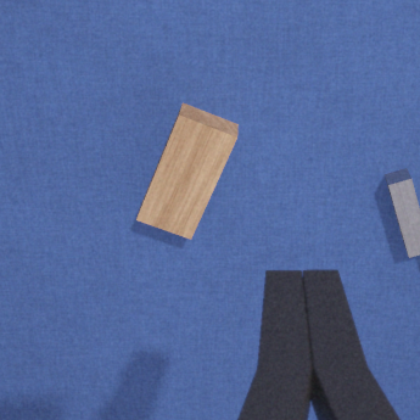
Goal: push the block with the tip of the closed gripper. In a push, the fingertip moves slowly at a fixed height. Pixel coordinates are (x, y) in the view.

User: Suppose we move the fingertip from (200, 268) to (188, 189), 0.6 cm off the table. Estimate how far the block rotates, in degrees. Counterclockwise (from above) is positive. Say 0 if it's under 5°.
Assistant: 0
